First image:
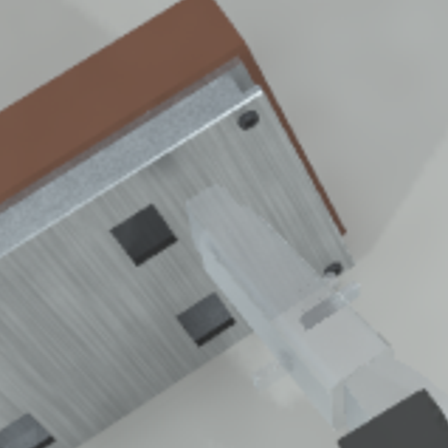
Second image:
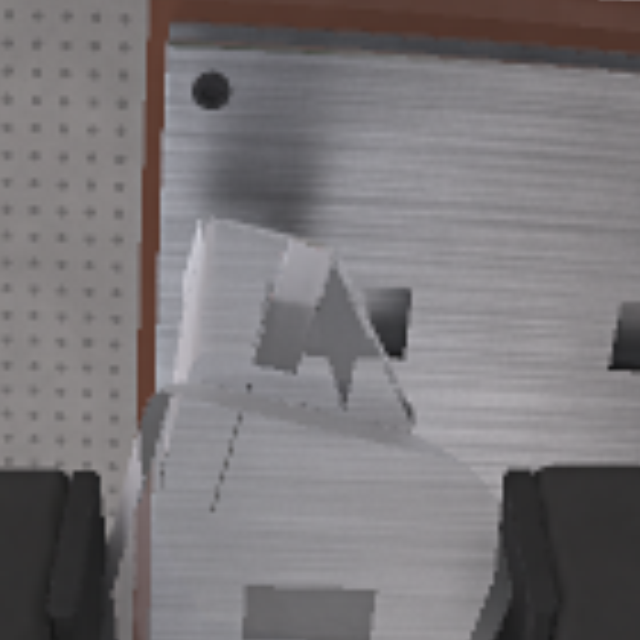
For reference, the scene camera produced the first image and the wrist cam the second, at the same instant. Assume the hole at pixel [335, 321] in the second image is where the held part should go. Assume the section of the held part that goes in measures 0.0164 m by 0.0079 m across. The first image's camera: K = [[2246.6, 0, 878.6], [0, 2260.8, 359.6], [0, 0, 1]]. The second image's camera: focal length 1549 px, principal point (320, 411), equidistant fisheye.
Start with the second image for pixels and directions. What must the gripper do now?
Tilt the held part's tail end 2° left and 6° farther from the camera, pivoting on its tip. Twist it 13° counterclockwise, as seen from its tail end. Shift the held part 8.8 mm right and 13.7 mm farther from the camera. Then slide it straight in.
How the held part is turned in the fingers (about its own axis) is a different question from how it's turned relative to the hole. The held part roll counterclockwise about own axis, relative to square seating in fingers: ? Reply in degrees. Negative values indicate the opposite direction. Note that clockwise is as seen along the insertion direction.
-17
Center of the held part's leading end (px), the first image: (203, 211)
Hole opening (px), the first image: (144, 235)
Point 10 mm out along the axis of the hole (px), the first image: (169, 271)
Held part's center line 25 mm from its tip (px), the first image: (279, 295)
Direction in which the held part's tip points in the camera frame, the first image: [-0.68, -0.69, 0.24]
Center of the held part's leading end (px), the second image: (258, 258)
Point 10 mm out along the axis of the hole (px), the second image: (340, 359)
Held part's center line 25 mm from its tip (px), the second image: (269, 336)
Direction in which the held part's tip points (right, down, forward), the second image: [-0.08, -0.42, 0.91]
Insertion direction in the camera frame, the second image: [-0.04, -0.51, 0.86]
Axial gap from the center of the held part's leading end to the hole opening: 8.7 mm
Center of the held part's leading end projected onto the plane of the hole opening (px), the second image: (258, 228)
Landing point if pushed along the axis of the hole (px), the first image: (181, 180)
